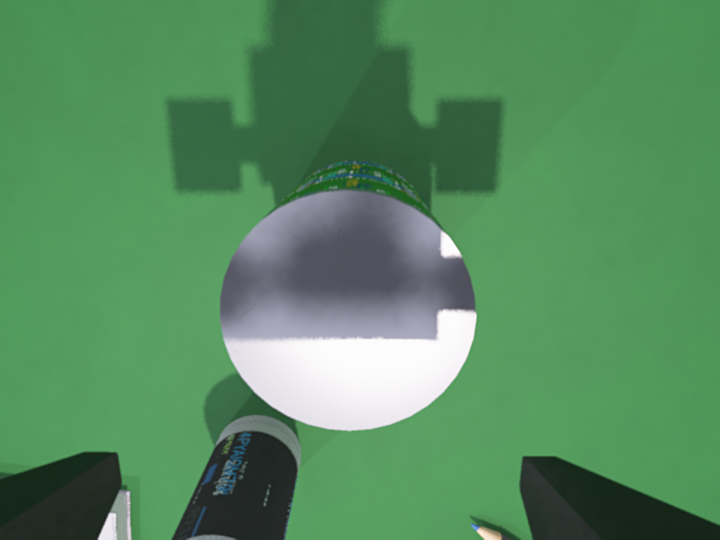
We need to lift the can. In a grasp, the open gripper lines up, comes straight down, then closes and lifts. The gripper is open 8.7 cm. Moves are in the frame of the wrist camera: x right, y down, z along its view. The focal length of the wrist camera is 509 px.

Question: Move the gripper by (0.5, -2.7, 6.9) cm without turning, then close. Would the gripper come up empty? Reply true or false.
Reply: false

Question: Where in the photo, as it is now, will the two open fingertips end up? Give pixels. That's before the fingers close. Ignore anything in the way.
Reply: (226, 315) and (472, 316)

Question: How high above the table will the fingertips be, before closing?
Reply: 7.9 cm
